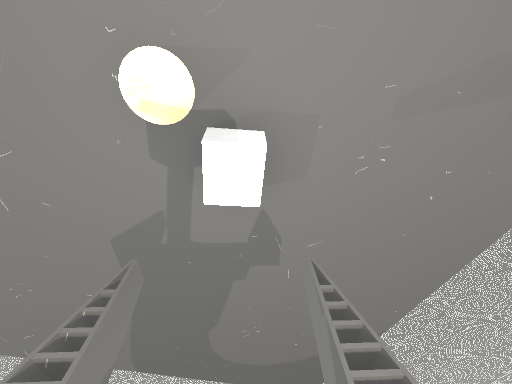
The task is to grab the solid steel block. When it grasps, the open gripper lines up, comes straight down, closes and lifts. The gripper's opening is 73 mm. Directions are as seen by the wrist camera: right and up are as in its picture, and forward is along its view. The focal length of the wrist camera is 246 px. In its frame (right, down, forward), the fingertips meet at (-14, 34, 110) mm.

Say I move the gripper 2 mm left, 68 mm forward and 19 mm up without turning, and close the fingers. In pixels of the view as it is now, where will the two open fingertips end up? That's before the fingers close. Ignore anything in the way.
(182, 213) and (283, 212)

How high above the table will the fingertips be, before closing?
32 mm

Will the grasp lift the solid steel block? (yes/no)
no

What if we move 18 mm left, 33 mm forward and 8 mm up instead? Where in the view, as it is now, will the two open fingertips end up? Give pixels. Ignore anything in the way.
(136, 238) and (262, 236)

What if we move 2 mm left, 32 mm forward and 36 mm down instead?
(162, 315) and (289, 312)
